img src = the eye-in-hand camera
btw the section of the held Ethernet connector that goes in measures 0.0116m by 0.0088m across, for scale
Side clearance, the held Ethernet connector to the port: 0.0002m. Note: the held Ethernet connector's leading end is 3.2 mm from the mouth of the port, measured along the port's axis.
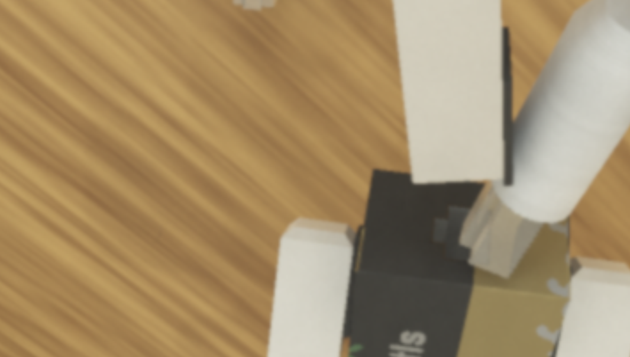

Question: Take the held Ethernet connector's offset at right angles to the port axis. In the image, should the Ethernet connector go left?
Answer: Yes
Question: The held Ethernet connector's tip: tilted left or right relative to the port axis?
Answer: left
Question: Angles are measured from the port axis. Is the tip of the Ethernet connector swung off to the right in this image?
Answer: No.
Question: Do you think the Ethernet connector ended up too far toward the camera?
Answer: Yes
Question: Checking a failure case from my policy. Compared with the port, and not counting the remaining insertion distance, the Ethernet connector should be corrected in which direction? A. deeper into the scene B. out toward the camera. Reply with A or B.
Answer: A
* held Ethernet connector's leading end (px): (492, 246)
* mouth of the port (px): (467, 234)
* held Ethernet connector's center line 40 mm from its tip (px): (613, 50)
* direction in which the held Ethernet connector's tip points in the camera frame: [-0.29, 0.60, 0.75]
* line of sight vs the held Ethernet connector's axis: 48°
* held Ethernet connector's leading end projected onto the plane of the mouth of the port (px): (489, 259)
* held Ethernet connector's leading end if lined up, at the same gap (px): (470, 221)
